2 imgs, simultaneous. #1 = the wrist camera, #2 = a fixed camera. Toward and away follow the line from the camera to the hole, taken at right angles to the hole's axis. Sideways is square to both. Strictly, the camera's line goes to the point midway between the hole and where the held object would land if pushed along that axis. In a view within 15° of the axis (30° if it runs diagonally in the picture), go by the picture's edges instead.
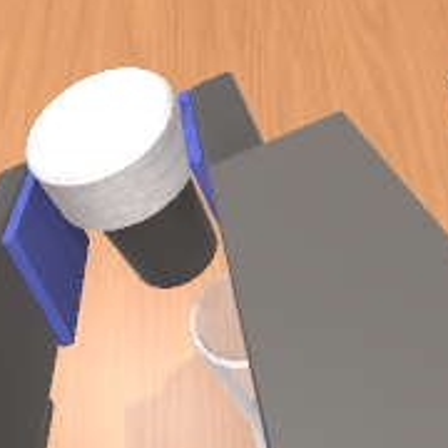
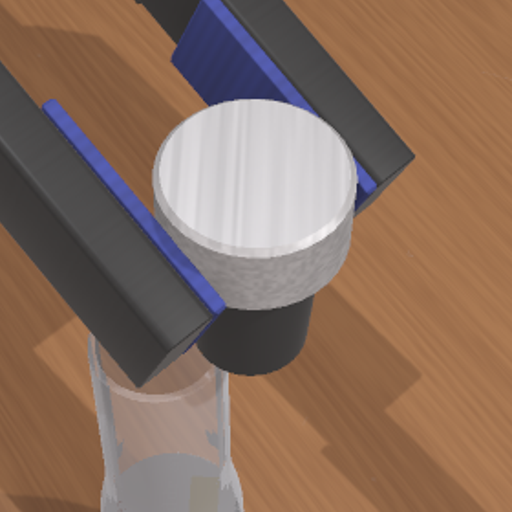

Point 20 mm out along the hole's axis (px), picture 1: (212, 260)
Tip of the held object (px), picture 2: (249, 326)
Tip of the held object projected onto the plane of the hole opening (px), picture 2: (250, 361)
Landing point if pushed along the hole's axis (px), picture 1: (191, 276)
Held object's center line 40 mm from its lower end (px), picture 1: (97, 123)

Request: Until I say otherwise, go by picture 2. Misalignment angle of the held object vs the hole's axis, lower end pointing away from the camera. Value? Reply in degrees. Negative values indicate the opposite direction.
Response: 2

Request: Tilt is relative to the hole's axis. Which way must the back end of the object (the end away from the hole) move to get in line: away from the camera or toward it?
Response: Away from the camera
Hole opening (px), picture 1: (243, 313)
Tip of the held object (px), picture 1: (175, 251)
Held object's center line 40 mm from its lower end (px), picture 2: (255, 175)
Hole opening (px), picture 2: (157, 342)
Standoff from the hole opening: 10 mm
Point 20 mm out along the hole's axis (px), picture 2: (150, 272)

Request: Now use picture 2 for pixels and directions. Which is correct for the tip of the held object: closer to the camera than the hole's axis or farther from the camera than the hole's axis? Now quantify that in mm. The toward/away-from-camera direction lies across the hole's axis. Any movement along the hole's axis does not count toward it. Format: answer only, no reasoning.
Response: Closer, 5 mm

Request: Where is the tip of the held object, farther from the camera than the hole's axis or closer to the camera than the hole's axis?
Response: Closer

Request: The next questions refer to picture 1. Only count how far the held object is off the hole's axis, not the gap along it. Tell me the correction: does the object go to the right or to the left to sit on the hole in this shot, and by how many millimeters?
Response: To the right, 6 millimeters
